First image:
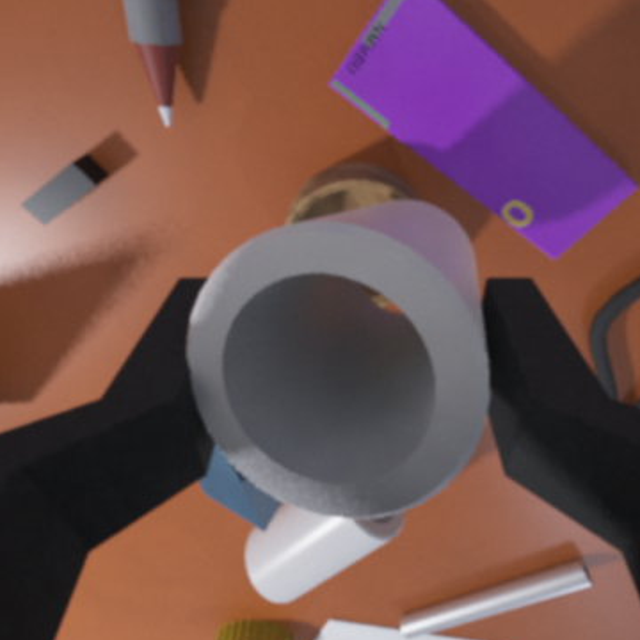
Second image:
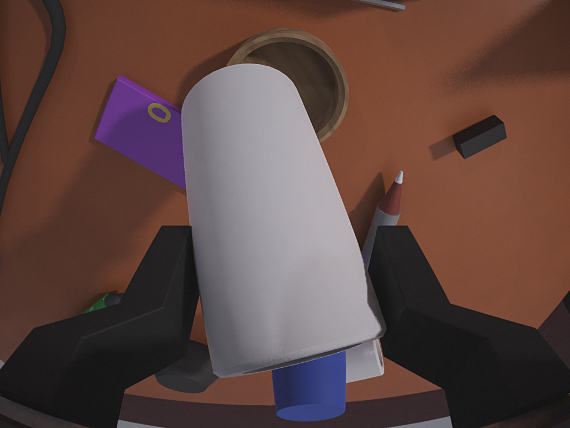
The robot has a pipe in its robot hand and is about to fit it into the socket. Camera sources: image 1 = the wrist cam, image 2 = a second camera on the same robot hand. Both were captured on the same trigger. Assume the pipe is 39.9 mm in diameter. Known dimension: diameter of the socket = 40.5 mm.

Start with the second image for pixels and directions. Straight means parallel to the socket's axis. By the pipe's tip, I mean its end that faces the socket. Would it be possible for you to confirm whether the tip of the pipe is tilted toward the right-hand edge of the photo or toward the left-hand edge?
It is tilted toward the left-hand edge.

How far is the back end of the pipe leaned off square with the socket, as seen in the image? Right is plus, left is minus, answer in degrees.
17°

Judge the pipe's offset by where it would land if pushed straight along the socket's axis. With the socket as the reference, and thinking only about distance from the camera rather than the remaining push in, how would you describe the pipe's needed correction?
Closer to the camera

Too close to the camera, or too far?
Too far.

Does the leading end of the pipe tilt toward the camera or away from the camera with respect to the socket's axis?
Toward

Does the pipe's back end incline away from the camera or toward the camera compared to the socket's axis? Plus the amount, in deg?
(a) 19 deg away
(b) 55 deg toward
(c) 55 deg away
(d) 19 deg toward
a

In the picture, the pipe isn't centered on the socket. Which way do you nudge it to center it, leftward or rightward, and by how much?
Rightward, 13.7 mm
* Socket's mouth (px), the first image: (356, 251)
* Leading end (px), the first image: (404, 268)
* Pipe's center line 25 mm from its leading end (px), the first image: (391, 288)
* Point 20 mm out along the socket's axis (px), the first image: (356, 287)
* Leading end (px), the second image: (241, 113)
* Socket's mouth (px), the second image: (284, 96)
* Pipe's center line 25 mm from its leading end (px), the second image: (255, 171)
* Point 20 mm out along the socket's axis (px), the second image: (283, 117)
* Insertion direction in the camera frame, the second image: [0.00, -0.65, 0.76]
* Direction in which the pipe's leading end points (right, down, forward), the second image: [-0.24, -0.86, 0.46]
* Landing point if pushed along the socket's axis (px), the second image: (245, 100)
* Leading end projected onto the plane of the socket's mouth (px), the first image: (401, 247)
